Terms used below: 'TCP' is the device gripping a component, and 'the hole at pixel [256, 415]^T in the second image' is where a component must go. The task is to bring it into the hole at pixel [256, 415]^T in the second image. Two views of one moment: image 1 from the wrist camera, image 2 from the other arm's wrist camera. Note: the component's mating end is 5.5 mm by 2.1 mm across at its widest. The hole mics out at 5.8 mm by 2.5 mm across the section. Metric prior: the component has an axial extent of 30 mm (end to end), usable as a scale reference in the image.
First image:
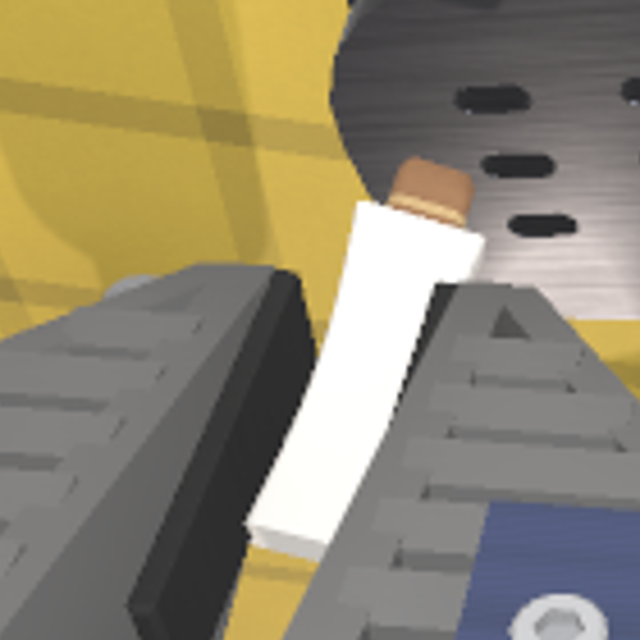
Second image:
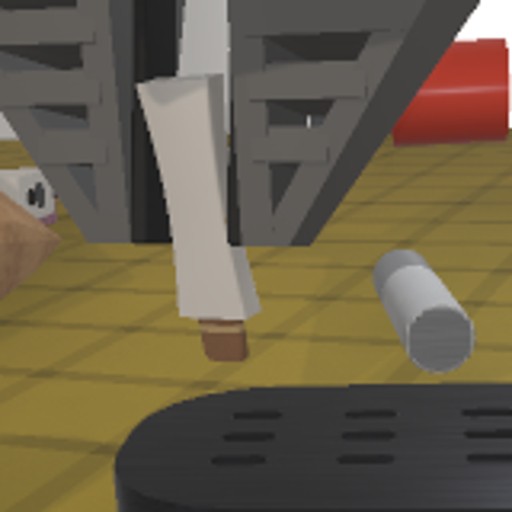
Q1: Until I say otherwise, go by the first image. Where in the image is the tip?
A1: [439, 173]
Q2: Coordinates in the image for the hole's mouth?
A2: [492, 100]
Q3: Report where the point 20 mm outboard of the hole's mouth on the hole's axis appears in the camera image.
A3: [438, 316]
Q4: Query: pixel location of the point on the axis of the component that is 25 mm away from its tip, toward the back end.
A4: [339, 482]
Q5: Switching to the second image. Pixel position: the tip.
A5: [227, 358]
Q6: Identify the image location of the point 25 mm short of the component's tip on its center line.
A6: [187, 128]
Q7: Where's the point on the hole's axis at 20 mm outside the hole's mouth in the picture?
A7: [245, 236]
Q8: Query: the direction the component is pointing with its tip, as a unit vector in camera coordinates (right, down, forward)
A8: [0.15, 0.92, 0.35]
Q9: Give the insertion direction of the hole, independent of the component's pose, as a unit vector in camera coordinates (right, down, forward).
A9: [0.06, 0.95, 0.30]
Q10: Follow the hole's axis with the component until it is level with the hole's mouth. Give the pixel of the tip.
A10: [231, 417]
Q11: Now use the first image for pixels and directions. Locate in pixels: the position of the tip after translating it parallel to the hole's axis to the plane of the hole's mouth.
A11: [457, 105]
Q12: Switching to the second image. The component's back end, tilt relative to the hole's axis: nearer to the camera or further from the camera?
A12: Nearer
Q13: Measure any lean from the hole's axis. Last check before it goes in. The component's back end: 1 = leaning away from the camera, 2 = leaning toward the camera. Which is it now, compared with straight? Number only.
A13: 2
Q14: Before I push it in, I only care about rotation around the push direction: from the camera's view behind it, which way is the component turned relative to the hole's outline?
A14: Clockwise
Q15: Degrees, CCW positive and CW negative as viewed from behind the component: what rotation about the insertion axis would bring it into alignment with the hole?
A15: 26°
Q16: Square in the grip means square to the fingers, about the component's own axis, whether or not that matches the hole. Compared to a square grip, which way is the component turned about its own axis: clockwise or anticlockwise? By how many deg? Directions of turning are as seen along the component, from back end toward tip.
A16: Clockwise, 15 degrees
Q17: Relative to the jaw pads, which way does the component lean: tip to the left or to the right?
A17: Right
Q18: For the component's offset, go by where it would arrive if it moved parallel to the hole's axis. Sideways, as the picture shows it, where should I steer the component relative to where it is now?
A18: Further right
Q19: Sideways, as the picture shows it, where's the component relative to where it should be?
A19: Too far left
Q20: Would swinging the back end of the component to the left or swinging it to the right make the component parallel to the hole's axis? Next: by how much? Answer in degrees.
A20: Right, 6 degrees
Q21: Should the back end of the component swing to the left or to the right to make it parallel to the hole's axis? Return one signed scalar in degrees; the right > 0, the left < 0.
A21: 6
